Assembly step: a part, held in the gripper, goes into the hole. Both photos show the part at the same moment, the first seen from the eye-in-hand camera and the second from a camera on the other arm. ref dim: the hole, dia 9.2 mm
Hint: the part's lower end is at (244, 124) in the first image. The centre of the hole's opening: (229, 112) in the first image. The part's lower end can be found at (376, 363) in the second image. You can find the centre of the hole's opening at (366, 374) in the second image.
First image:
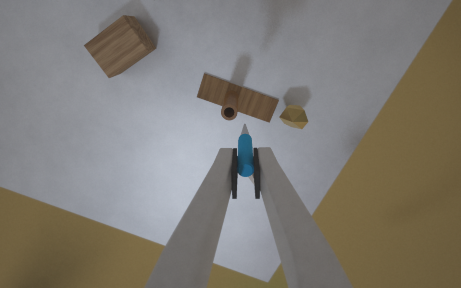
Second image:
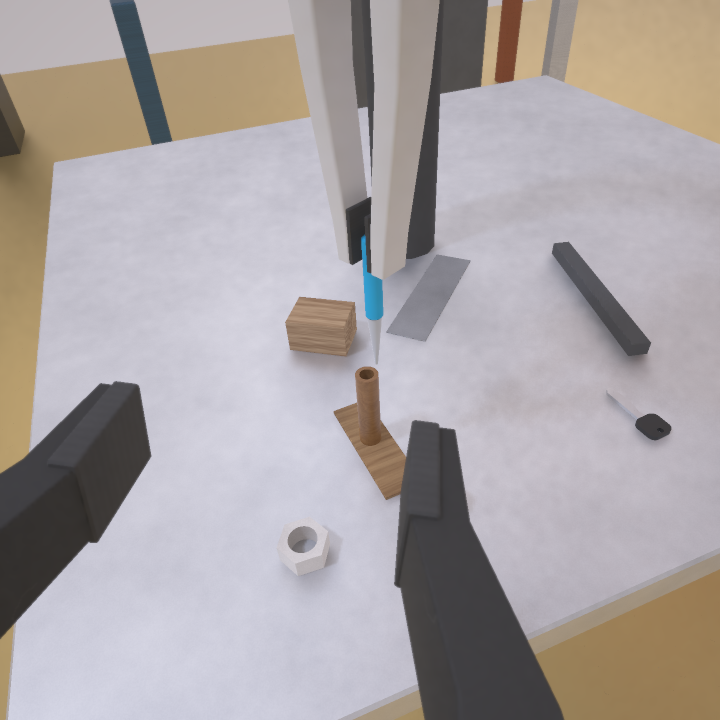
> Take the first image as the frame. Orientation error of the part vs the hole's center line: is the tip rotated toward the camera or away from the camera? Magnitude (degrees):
0 deg

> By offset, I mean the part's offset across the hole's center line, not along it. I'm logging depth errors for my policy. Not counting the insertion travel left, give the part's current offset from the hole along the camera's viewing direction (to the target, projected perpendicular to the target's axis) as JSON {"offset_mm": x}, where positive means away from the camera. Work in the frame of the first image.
{"offset_mm": 3.4}

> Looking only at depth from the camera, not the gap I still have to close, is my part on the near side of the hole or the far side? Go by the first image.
It's on the far side.

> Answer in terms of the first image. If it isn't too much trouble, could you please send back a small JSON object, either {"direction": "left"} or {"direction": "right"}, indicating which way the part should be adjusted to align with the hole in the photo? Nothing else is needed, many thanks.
{"direction": "left"}

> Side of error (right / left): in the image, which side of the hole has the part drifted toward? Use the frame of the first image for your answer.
Right
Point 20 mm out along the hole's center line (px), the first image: (228, 119)
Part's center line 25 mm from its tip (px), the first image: (245, 135)
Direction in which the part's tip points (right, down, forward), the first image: [0.04, -0.37, 0.93]
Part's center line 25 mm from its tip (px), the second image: (375, 328)
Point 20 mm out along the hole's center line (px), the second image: (365, 349)
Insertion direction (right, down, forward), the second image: [0.05, 0.75, 0.66]
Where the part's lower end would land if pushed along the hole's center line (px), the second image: (377, 388)
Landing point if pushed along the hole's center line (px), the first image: (244, 117)

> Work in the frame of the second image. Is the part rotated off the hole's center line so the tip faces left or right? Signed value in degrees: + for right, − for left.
0
